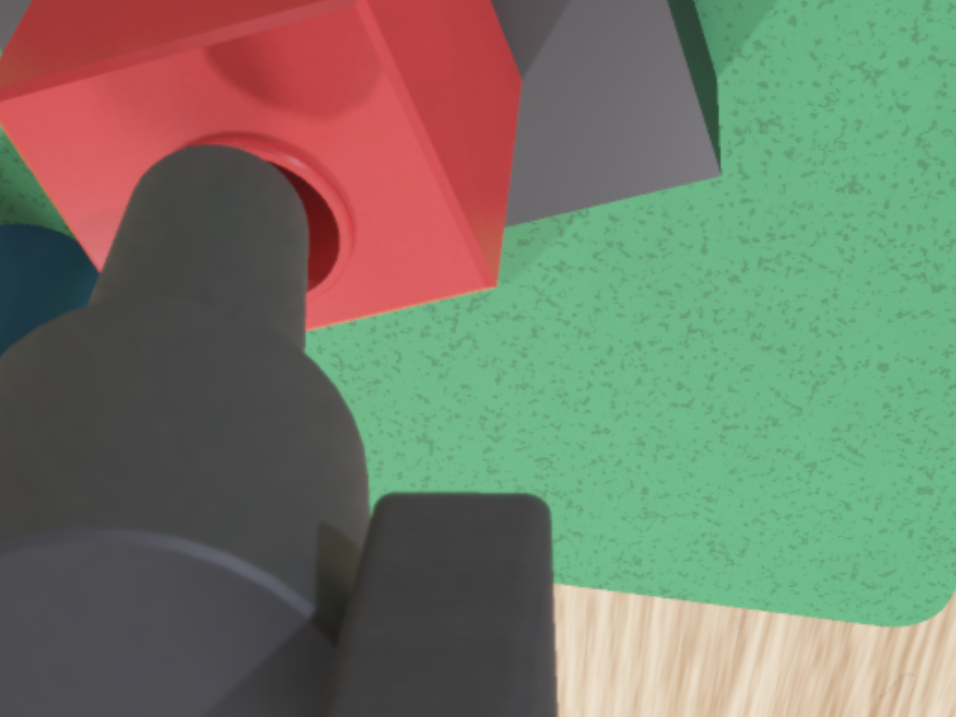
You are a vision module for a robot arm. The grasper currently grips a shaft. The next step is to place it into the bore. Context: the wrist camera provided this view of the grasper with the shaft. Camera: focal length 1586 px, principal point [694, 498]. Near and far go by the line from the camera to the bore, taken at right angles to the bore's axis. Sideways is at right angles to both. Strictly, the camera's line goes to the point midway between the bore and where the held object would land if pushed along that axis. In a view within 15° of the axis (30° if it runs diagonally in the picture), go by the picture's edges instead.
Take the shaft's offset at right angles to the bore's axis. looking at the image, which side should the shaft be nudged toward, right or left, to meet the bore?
right
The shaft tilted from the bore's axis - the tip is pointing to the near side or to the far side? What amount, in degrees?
Far side, 21°
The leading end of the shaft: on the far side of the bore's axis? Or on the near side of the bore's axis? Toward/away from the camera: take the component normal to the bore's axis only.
Near side
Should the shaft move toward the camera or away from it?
away
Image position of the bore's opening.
[249, 231]
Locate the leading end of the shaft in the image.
[219, 226]
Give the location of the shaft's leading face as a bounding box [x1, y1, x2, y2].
[146, 158, 290, 292]
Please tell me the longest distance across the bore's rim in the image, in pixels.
187 px
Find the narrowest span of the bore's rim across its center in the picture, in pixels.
139 px
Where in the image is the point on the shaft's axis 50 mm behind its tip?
[183, 402]
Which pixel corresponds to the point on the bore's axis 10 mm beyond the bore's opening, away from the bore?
[233, 283]
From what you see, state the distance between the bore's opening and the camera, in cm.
19.5 cm
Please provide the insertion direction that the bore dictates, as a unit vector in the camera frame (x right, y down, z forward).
[-0.01, -0.71, 0.70]
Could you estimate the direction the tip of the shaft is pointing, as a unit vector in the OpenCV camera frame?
[-0.20, -0.44, 0.87]
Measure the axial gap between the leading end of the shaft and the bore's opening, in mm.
8.9 mm
